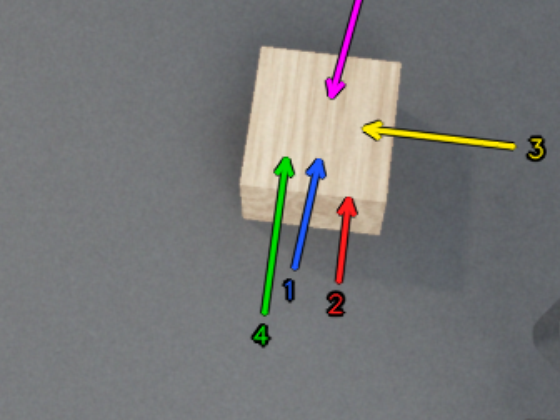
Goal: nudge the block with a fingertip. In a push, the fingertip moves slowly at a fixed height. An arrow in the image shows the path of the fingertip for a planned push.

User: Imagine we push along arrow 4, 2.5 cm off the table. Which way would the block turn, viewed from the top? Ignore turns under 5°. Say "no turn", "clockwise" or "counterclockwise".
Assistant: clockwise
